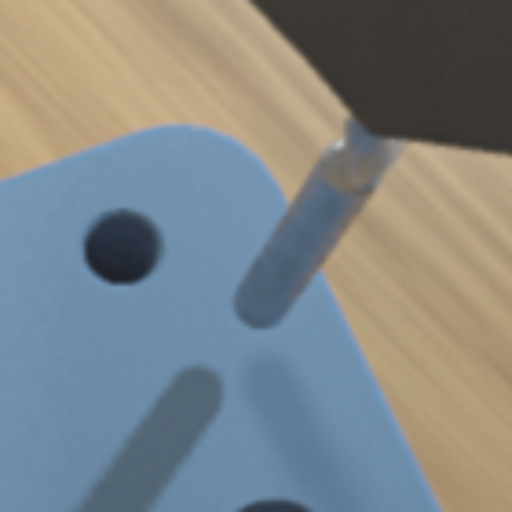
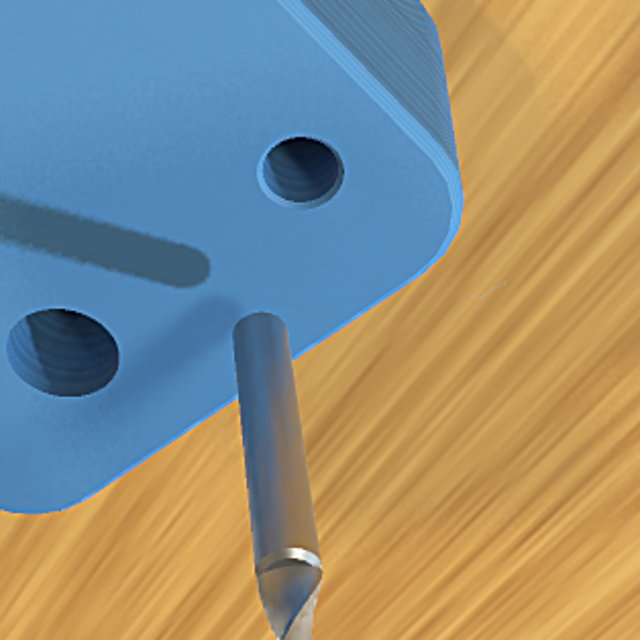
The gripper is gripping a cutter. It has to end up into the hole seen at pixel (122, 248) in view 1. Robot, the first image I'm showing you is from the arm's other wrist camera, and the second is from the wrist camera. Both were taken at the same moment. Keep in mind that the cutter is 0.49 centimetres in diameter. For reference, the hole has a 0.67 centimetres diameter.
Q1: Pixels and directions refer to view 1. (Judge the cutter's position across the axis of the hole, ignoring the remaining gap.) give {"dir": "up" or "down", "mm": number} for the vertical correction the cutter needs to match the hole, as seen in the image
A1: {"dir": "up", "mm": 5.6}
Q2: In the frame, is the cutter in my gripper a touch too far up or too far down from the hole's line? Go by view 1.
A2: down
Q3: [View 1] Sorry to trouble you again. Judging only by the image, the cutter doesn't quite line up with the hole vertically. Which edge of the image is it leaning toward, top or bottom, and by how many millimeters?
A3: Bottom, 5.6 mm
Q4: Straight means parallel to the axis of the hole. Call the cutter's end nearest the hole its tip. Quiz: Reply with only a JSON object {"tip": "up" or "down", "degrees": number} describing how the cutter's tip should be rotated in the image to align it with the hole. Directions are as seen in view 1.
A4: {"tip": "up", "degrees": 6}
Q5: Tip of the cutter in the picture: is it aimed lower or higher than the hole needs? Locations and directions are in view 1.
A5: lower
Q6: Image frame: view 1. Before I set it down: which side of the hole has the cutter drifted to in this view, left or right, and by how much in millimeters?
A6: Right, 11.6 millimeters
